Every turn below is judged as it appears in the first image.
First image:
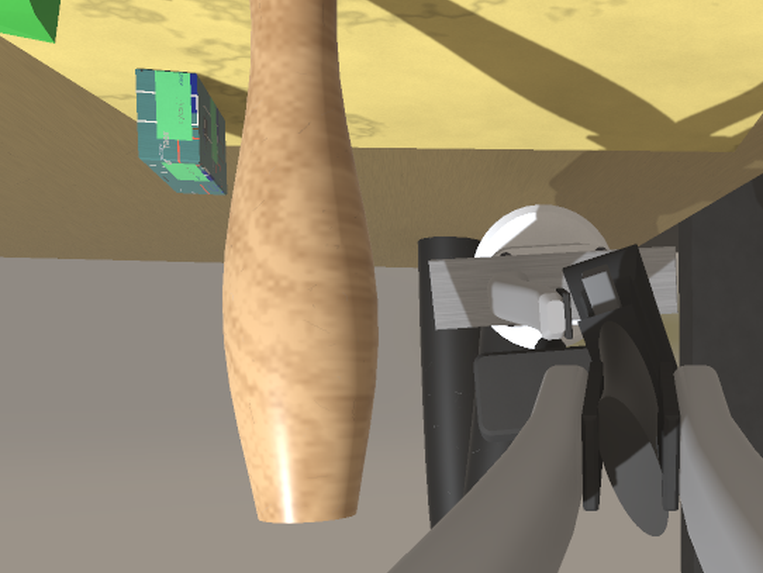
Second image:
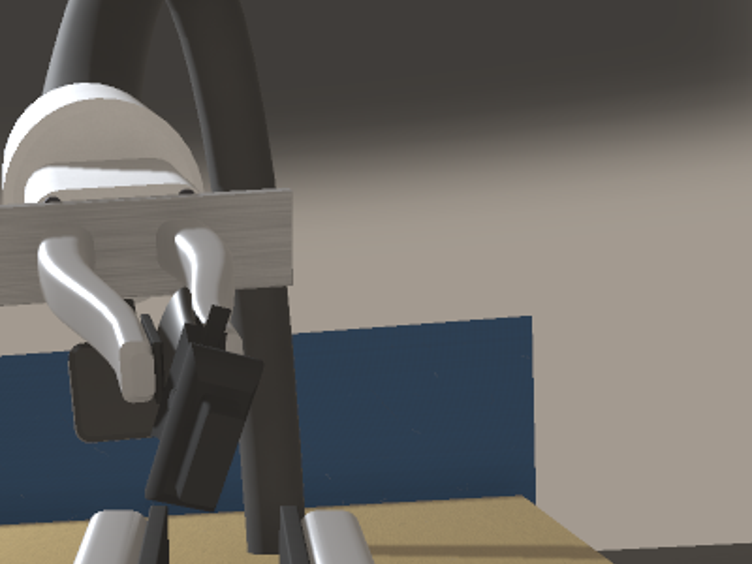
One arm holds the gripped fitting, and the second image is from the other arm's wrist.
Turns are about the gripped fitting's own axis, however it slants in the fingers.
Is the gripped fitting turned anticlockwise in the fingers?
yes
